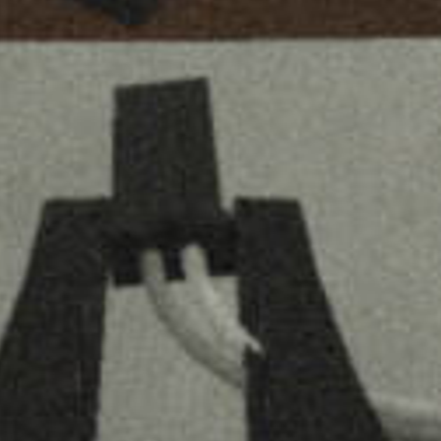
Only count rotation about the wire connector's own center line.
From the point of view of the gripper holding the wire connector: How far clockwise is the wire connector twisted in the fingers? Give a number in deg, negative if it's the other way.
-6
